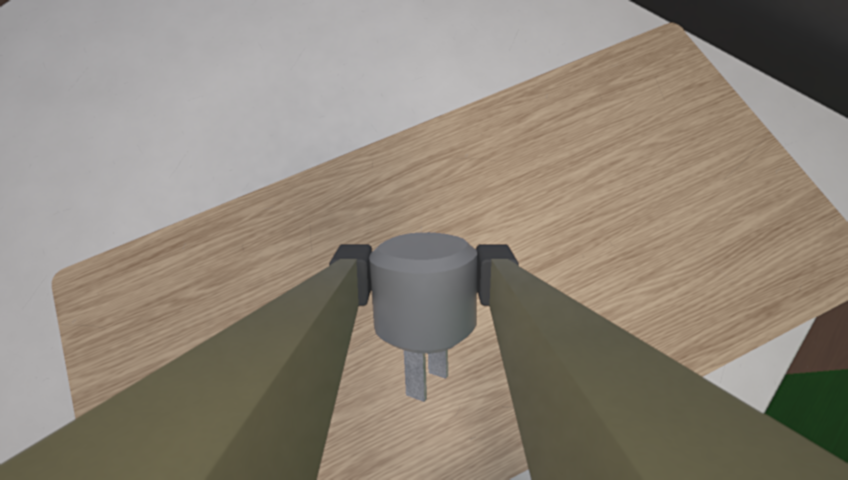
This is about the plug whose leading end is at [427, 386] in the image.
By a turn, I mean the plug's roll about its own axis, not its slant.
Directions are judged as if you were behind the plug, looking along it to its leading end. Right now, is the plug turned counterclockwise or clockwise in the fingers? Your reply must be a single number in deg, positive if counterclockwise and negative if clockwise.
-31
